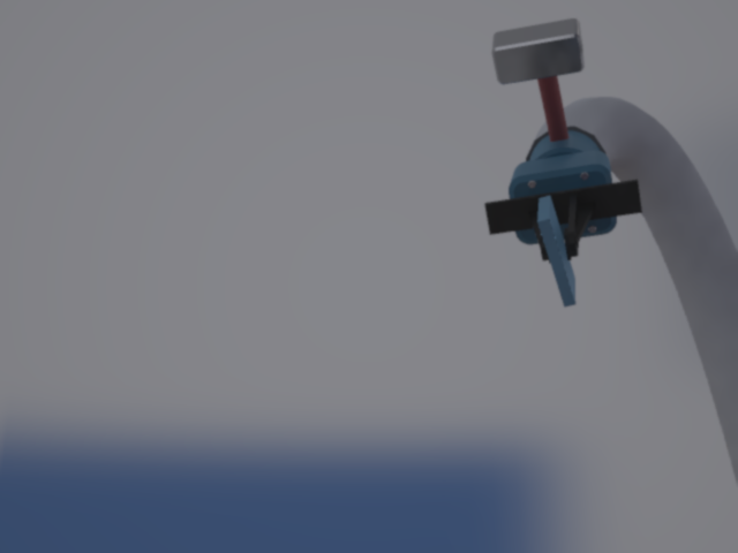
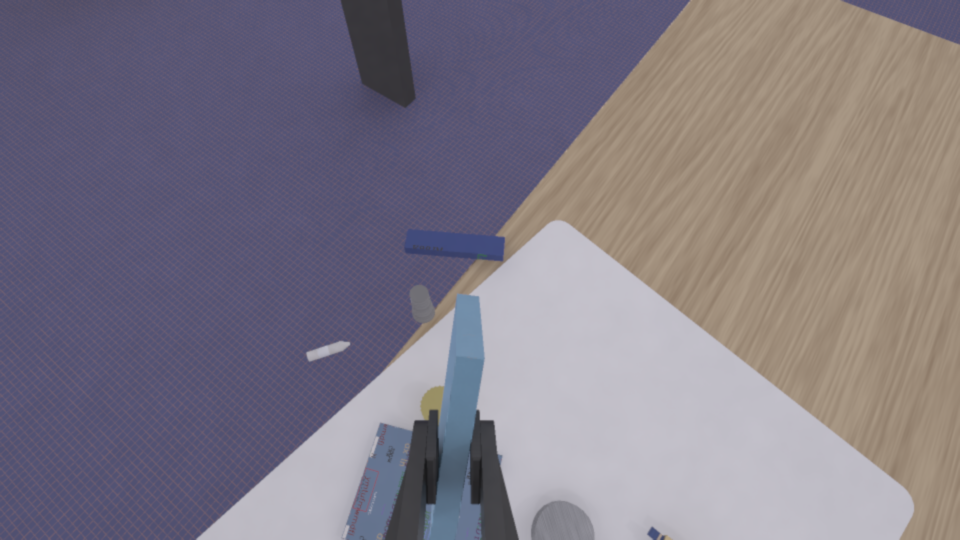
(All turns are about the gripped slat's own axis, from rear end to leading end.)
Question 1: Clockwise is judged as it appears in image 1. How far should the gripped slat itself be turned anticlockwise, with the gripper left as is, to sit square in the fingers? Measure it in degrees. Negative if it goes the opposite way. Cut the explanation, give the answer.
-7

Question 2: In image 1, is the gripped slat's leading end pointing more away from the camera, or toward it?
Toward

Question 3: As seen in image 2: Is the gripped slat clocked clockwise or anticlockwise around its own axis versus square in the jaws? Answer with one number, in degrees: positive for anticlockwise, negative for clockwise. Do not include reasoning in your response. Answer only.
-7

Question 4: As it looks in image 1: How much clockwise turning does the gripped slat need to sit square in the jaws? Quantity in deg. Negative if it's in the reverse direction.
7

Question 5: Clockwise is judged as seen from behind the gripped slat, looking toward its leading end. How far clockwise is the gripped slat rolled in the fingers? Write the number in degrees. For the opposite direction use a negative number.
7

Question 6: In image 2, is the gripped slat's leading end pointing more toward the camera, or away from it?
Away
